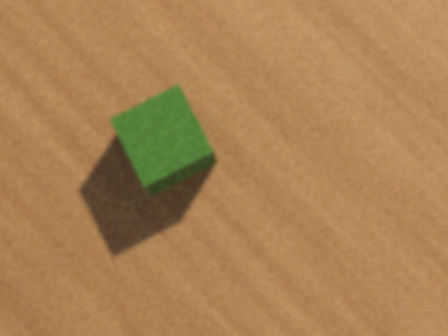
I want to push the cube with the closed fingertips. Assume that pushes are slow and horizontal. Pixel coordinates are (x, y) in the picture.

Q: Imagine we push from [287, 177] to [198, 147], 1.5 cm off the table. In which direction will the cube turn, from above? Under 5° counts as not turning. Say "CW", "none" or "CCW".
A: none
